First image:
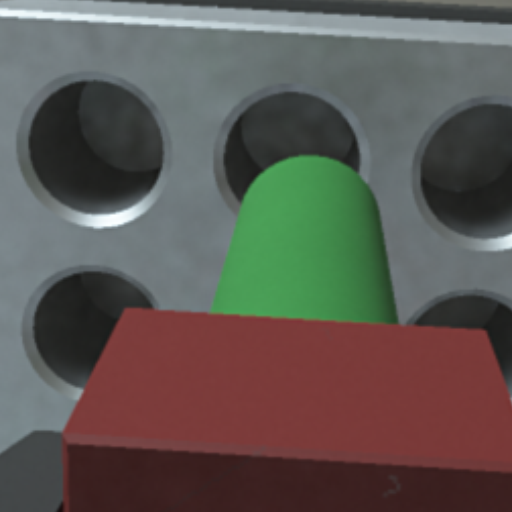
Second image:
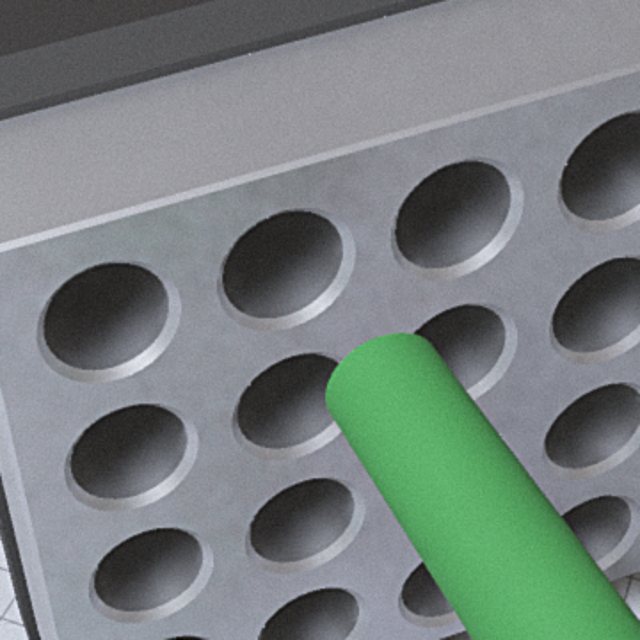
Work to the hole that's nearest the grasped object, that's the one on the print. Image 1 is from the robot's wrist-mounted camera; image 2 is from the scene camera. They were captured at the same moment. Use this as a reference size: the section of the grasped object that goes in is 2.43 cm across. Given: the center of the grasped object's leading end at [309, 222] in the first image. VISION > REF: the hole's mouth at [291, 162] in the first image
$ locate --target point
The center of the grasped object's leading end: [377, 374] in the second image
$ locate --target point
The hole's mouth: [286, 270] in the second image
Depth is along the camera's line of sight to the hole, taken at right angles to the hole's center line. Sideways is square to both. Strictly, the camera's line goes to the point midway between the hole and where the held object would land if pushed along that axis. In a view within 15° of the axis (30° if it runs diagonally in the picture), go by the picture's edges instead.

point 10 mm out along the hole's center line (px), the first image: [289, 173]
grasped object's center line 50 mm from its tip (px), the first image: [303, 338]
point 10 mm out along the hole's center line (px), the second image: [305, 297]
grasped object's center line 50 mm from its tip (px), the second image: [505, 559]
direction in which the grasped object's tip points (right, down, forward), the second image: [-0.28, -0.55, 0.79]
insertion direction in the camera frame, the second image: [-0.27, -0.52, 0.81]
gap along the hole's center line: 35.3 mm
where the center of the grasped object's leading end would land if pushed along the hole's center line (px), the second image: [306, 275]
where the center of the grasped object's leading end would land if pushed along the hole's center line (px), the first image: [312, 178]

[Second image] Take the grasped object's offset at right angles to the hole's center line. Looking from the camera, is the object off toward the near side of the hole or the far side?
Far side

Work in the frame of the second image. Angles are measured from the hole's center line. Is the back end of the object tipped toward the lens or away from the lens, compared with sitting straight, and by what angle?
Away from the lens, 1.9°

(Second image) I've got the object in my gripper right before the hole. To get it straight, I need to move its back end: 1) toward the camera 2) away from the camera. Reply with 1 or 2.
1

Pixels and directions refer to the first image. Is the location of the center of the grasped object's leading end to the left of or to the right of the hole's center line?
right

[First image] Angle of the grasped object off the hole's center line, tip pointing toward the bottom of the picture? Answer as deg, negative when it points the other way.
-2.0
